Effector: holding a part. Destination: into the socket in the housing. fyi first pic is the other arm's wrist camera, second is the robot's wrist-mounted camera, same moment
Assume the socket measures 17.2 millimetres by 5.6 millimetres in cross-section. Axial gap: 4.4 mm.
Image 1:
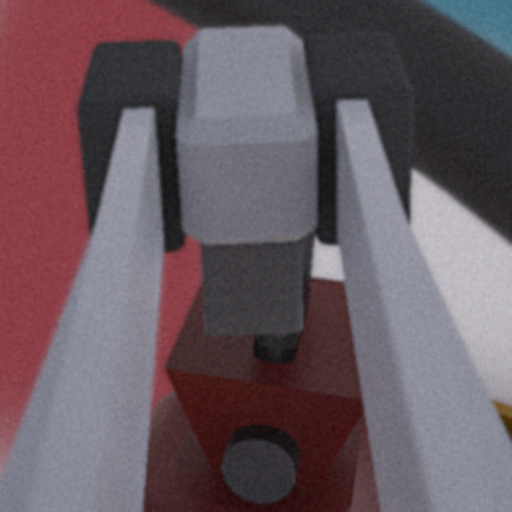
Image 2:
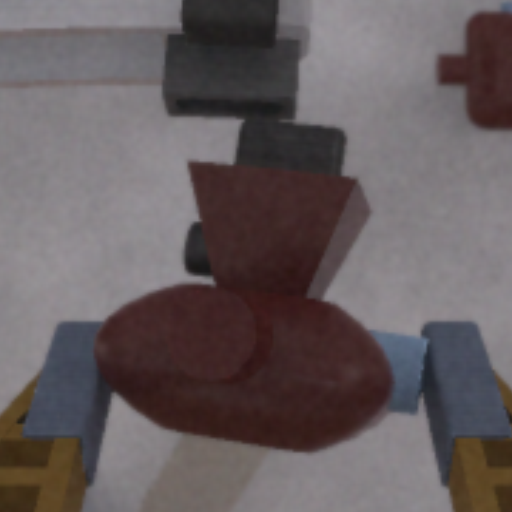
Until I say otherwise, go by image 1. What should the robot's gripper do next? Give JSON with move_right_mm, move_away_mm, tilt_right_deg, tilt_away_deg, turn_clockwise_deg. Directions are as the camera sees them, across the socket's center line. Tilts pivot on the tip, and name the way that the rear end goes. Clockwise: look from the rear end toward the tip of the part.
{"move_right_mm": -4.1, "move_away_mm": -10.4, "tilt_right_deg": 6, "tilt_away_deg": 6, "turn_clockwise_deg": 11}

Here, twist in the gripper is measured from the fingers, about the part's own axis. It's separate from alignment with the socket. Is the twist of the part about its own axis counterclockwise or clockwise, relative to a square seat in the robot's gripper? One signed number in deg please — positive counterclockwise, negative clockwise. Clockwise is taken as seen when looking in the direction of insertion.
12
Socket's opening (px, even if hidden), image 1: (252, 273)
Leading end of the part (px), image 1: (288, 251)
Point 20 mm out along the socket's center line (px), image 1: (257, 421)
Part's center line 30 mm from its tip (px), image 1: (270, 468)
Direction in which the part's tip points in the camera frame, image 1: [0.07, -0.95, -0.30]
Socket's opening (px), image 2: (229, 108)
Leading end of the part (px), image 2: (294, 127)
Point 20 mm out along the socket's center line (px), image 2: (221, 228)
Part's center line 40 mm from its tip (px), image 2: (254, 385)
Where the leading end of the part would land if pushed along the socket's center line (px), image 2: (295, 101)
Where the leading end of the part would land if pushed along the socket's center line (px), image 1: (287, 219)

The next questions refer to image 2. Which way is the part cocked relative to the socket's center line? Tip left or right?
Right

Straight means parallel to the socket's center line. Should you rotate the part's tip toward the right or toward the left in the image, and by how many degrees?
Toward the left, 6°

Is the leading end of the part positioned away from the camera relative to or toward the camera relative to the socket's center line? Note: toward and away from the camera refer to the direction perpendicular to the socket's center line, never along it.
Toward

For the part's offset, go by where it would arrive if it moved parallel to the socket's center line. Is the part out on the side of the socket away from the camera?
No

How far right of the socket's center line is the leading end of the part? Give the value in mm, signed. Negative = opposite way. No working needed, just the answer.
10
